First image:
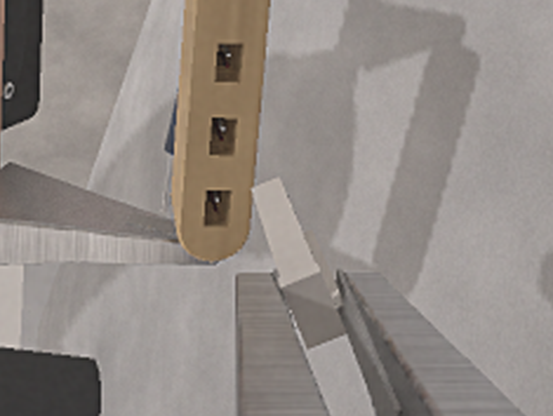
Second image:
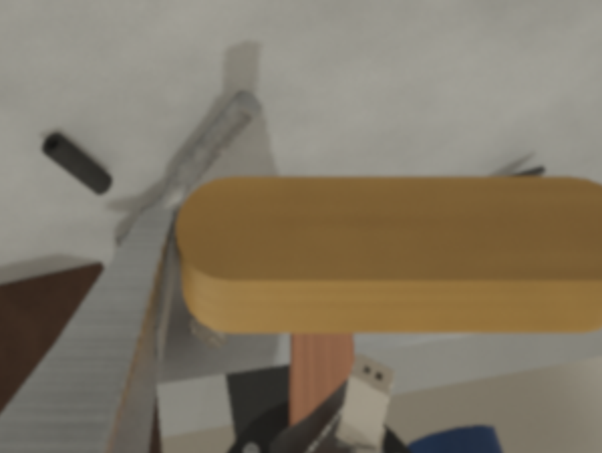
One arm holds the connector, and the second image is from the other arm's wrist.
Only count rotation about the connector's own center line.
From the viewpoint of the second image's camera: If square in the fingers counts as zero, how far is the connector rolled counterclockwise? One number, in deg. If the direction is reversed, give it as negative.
-23.5
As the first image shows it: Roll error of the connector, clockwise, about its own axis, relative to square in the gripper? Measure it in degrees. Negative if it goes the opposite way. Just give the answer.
-23.5
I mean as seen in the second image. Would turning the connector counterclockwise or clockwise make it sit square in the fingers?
counterclockwise
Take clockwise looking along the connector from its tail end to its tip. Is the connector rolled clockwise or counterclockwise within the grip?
counterclockwise
